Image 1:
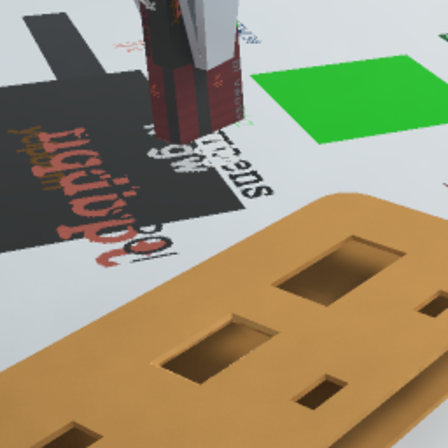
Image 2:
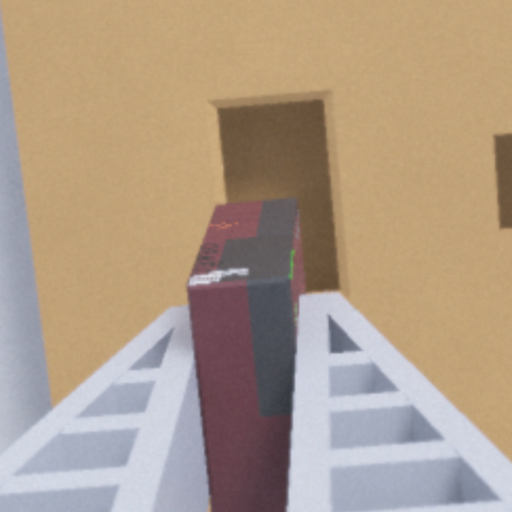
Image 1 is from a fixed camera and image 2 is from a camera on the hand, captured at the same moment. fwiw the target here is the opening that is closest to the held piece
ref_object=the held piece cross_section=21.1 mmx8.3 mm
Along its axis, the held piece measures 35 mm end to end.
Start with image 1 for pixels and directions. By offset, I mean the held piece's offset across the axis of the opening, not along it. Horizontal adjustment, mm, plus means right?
-1.4 mm
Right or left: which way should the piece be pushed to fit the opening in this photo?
It should be pushed to the left.
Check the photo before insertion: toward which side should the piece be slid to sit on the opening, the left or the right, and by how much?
The left, 1.4 mm
